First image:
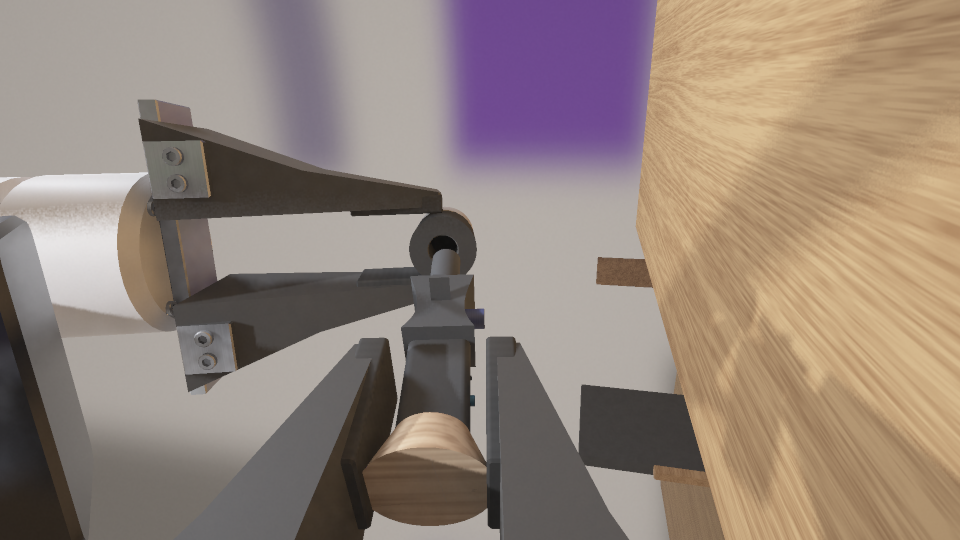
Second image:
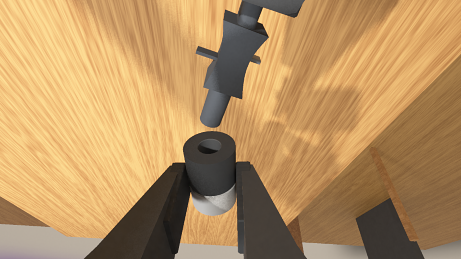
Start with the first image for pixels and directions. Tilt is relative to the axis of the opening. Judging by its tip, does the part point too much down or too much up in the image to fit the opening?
up

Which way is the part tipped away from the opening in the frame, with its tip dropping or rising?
rising

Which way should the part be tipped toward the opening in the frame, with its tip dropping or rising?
dropping

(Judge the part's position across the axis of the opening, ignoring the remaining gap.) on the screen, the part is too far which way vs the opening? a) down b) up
a

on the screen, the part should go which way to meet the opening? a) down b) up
b

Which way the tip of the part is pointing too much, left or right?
It points too much to the right.

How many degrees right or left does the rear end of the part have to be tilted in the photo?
2° right.

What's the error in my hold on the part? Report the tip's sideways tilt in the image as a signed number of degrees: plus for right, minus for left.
2°

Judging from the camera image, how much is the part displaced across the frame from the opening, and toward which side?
1 mm toward the right
